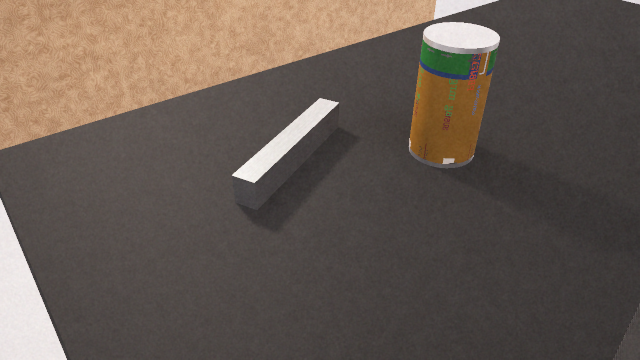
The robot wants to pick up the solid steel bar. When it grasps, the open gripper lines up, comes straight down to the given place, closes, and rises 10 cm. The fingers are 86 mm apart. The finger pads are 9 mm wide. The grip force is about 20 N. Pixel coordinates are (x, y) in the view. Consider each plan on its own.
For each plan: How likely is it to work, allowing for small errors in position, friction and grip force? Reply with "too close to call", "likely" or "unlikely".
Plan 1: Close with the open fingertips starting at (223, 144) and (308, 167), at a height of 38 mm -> unlikely
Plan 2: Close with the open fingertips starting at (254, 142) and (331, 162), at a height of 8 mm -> likely
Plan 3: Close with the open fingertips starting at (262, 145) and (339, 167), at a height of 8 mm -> likely
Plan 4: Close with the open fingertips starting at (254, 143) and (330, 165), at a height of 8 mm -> likely
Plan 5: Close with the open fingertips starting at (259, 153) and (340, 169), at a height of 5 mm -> likely
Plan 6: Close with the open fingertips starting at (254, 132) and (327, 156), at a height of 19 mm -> likely
